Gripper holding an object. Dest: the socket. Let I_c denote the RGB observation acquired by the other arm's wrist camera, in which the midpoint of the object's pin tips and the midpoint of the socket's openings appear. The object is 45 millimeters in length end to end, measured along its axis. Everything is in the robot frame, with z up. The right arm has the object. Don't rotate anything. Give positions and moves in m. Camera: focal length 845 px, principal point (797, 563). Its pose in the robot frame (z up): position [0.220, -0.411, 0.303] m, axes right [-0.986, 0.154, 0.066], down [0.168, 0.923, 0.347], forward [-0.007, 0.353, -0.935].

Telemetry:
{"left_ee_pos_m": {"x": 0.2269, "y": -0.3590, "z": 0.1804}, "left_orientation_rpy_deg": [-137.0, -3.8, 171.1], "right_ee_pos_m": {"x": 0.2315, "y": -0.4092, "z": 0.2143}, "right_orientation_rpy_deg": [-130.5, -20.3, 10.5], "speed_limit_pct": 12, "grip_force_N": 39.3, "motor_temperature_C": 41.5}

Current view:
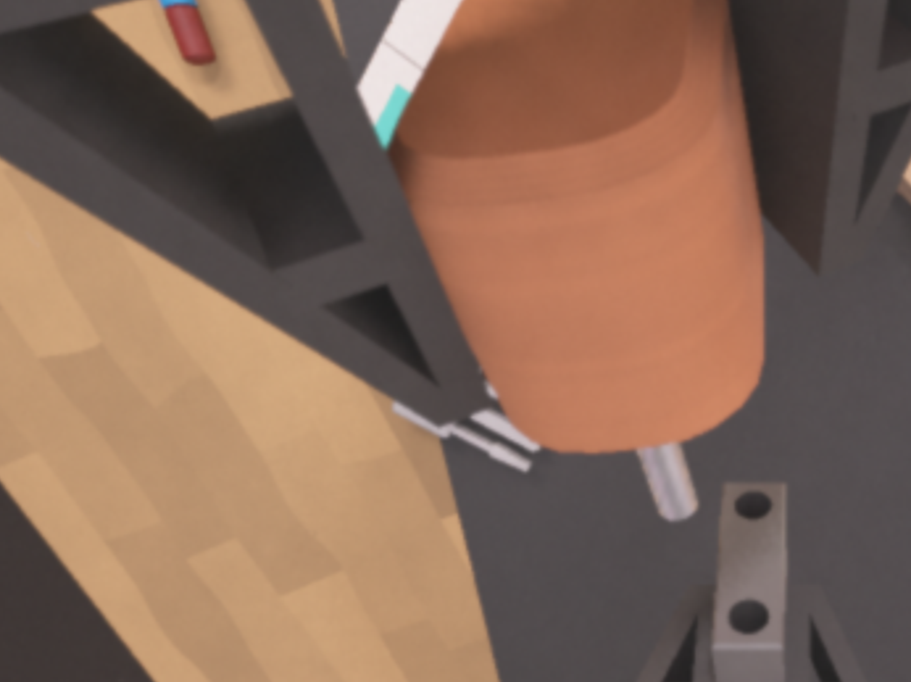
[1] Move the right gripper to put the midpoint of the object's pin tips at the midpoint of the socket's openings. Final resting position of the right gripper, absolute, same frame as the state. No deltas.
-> {"x": 0.2266, "y": -0.3906, "z": 0.2050}
